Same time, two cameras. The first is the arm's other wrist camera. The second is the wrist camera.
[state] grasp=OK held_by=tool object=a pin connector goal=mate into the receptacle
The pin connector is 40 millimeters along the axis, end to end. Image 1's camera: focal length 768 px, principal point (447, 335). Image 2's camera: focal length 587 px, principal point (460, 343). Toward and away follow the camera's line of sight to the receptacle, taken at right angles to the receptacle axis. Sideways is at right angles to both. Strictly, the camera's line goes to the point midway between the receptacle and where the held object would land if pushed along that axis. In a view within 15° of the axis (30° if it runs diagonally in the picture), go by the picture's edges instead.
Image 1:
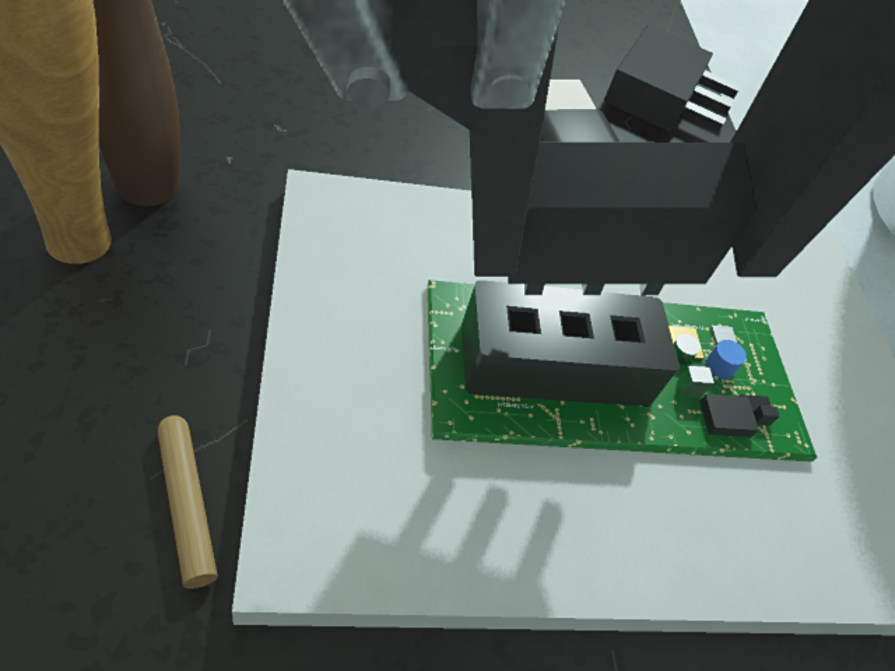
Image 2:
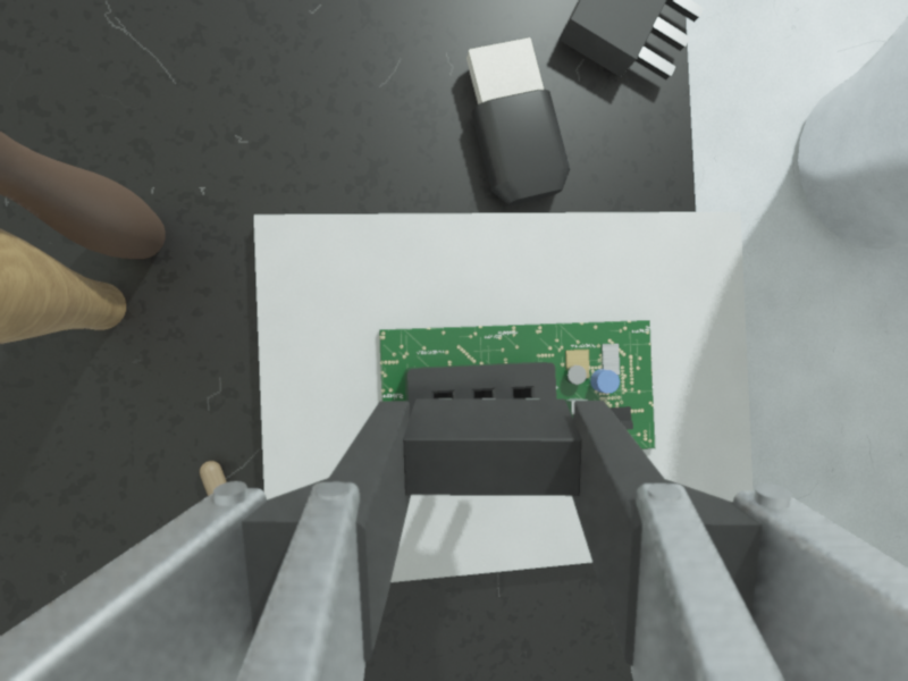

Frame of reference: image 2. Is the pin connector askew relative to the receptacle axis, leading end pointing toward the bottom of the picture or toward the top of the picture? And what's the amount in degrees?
14 degrees up
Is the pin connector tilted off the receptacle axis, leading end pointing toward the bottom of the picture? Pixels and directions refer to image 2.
No
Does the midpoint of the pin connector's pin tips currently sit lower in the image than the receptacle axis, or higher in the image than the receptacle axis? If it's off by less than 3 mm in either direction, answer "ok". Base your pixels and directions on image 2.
ok
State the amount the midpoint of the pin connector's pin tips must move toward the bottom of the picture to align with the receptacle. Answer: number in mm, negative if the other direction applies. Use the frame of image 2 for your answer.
0.0
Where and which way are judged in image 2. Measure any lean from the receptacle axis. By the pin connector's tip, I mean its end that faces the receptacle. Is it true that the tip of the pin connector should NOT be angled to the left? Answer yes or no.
no
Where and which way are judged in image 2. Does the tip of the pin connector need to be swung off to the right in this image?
No.
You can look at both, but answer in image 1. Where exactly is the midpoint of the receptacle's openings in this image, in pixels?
(576, 324)
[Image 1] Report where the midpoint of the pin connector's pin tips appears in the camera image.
(590, 288)
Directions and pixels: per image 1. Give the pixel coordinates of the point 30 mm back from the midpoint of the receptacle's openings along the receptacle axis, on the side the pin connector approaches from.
(626, 228)
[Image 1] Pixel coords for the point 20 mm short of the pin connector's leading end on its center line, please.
(610, 239)
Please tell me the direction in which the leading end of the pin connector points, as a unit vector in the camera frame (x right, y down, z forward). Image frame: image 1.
[0.00, 0.39, 0.92]
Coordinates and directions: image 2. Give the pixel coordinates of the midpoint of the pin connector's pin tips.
(489, 404)
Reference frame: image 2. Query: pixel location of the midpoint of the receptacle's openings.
(484, 400)
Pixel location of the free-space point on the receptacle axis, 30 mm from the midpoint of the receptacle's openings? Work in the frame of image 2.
(507, 410)
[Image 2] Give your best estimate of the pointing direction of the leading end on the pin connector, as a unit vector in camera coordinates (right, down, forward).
[0.03, -0.23, 0.97]
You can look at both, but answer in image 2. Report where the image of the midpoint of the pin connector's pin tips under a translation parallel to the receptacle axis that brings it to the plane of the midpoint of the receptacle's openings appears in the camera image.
(480, 400)
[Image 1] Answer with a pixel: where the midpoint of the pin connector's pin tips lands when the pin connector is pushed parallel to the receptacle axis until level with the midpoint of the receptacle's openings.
(572, 324)
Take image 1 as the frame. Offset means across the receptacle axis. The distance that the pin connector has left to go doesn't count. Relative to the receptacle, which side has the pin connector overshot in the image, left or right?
Left
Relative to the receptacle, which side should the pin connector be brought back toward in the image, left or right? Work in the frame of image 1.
Right
